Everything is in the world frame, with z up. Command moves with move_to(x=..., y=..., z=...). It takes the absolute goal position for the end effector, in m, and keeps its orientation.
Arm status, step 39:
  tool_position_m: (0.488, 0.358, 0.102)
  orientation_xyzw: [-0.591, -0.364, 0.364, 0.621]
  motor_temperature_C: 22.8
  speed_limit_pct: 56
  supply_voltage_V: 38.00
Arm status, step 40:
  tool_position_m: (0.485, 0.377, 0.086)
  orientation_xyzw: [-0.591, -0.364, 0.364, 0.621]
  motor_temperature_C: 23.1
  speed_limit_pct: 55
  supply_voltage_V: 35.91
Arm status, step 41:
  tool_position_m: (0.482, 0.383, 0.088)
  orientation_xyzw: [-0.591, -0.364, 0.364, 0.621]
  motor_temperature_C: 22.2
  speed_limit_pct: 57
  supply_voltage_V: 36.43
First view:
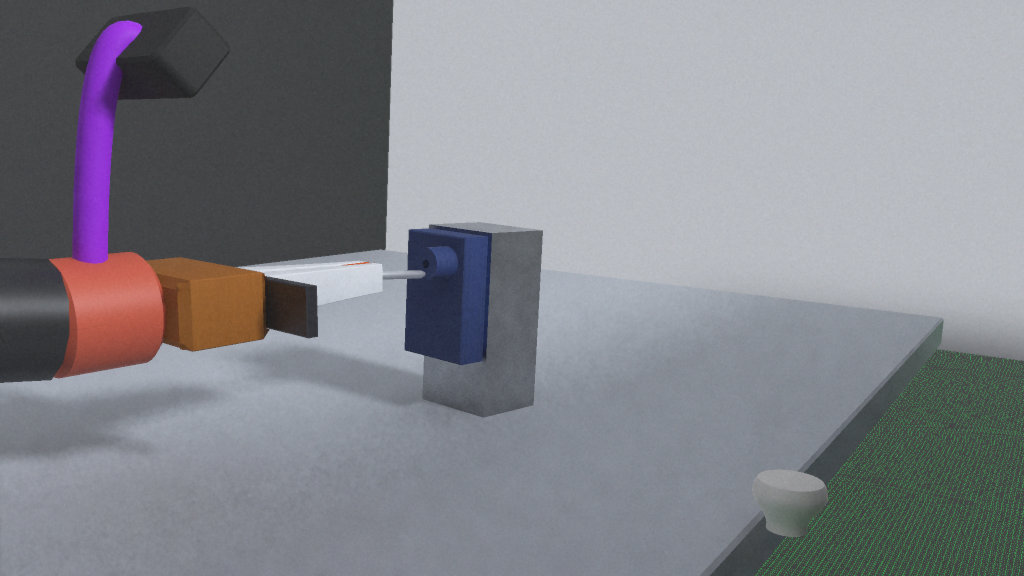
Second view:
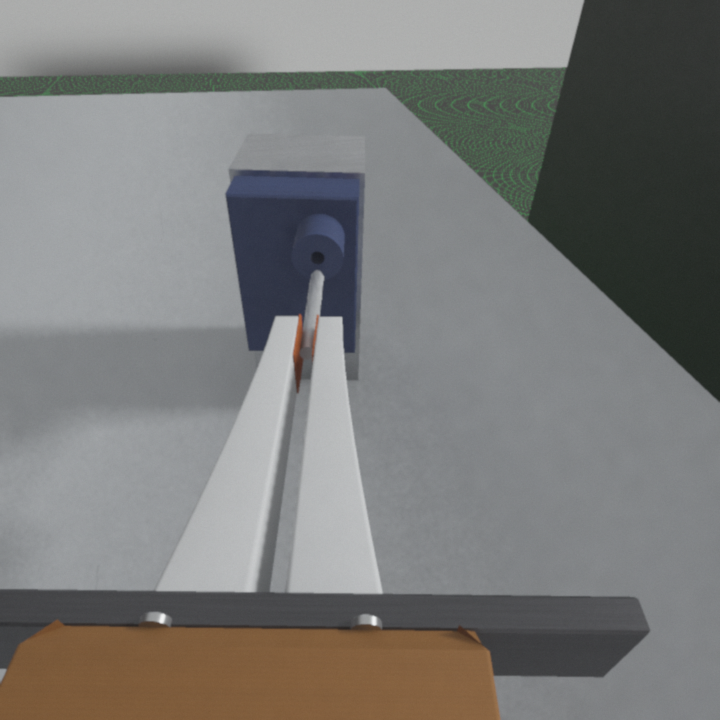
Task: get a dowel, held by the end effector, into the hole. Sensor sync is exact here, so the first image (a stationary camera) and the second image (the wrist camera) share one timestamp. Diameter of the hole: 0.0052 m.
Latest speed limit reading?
57%
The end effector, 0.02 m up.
move_to(x=0.482, y=0.383, z=0.108)
